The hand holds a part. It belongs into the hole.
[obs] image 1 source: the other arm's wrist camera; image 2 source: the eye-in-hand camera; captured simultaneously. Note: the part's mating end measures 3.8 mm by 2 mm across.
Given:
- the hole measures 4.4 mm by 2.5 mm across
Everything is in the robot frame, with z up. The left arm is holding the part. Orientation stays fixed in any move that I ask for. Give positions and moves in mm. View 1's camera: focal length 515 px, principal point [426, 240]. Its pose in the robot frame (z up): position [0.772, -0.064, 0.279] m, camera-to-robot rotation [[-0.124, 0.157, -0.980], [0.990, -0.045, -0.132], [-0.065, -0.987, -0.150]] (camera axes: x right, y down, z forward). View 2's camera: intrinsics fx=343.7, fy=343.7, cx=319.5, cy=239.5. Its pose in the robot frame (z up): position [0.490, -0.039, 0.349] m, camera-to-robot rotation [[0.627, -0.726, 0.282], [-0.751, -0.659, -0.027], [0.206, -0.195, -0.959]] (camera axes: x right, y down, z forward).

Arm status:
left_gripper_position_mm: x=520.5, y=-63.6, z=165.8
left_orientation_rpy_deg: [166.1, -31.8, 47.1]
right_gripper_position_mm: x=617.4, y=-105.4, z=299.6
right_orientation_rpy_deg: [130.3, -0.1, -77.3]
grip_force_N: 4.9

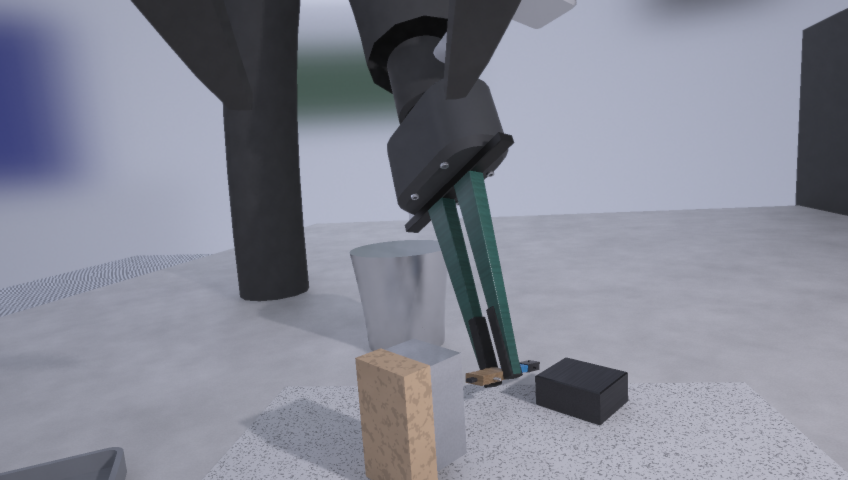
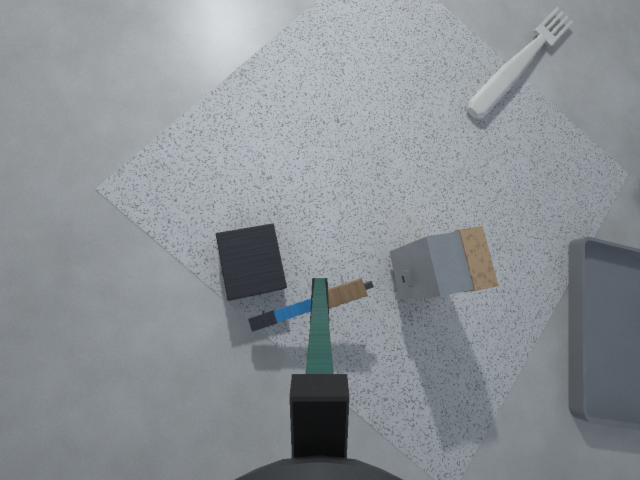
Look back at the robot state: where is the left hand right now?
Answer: x=520.5, y=-63.6, z=165.8
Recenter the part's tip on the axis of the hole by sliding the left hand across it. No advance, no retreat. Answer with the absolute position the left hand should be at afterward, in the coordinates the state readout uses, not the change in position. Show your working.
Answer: Now at x=520.5, y=-63.6, z=165.8
Move by x=-0.4, y=-0.5, z=-3.0
x: 520.5 - 0.4 = 520.1
y: -63.6 - 0.5 = -64.1
z: 165.8 - 3.0 = 162.8
=> x=520.1, y=-64.1, z=162.8
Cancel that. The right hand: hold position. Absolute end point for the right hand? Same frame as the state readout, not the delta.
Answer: x=617.4, y=-105.4, z=299.6
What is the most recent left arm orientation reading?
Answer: [166.1, -31.8, 47.1]
